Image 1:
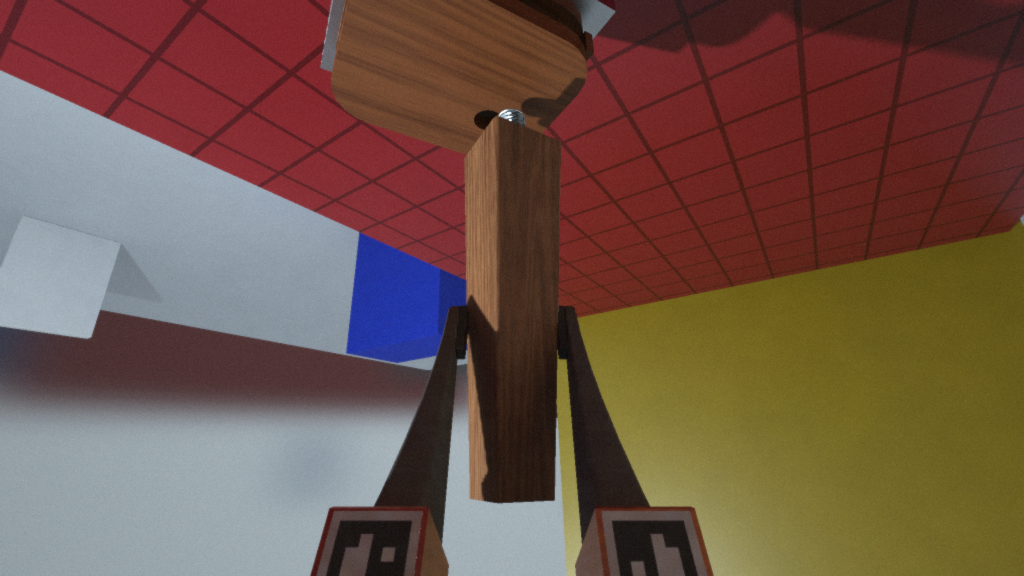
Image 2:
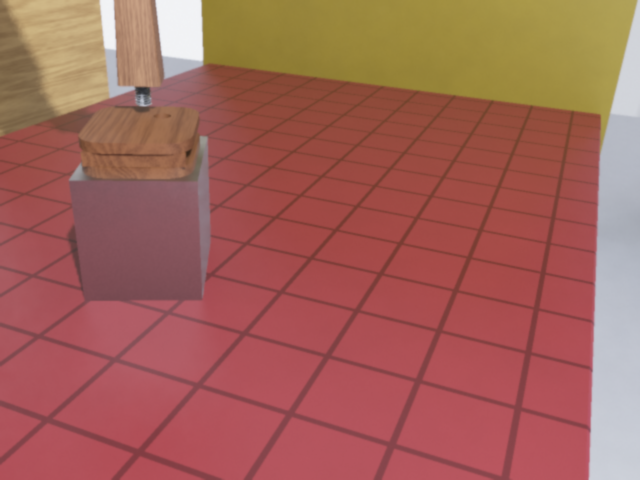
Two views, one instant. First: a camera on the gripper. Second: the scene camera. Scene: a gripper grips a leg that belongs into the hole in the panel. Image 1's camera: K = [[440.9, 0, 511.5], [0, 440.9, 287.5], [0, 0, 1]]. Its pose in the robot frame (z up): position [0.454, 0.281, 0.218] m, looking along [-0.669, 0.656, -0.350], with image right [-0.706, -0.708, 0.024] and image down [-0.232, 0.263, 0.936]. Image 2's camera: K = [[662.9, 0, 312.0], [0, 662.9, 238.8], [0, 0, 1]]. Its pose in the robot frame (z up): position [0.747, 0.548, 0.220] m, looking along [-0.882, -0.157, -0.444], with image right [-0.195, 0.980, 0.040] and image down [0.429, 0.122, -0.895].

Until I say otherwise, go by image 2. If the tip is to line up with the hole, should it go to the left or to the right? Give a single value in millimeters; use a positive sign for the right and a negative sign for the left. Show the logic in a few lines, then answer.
Tip at [143, 104], hole at [162, 115]
Gap along the axis ≈ 6.4 mm
Pushed straight in, it lands at [144, 114]
Its miss has a component of 17.6 px to the left
Scale that way ≈ 1.62 px/mm
Offset = 17.6 / 1.62 = 10.9 mm
Answer: 10.9
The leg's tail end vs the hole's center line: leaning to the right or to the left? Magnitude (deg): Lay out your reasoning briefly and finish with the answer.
Tip at [143, 104]
50 mm back along its center line: [136, 21]
If it were straight, that would be at [137, 21]
The difference has a component of 0.8 px to the left
At about 1.73 px/mm, that's 0.8 / 1.73 = 0.5 mm
Its tail end leans asin(0.5 / 50) = 1° that way, so its tip points to the right
Answer: 1 deg left
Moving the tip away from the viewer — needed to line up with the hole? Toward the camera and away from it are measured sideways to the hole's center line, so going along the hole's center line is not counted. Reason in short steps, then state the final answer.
Image 2: tip at [143, 104], hole at [162, 115]
Image 1: tip at [511, 117], hole at [488, 120]
Let g be the gap along the axis, d the offset away from image 2's camera, and s the offset to the right in image 2
s ≈ -10.8 mm
In image 2 it looks 7.5 mm out along the axis: 0.96 g + 0.27 d = 7.5
In image 1 it looks 8.3 mm across the axis (right is positive): 0.95 d - 0.31 s = 8.3
Solving: g = 6.3 mm, d = 5.2 mm
Answer: No
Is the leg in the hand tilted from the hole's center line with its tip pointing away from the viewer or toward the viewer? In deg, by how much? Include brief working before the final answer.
If it were straight, the leg would be seen about 75° from end-on
It's seen about 73° from end-on
Its tail end leans 75 - 73 = 2° toward the viewer, so its tip points away from the viewer
Answer: 2 deg away
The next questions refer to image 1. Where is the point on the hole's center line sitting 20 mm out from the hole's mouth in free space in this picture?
[488, 164]
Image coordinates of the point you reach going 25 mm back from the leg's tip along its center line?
[511, 176]
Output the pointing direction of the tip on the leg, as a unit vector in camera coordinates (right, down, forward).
[0.00, -0.93, 0.37]
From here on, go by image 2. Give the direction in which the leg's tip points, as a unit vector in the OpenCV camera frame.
[-0.04, 0.88, 0.47]
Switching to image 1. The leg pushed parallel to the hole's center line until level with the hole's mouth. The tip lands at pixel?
[511, 103]
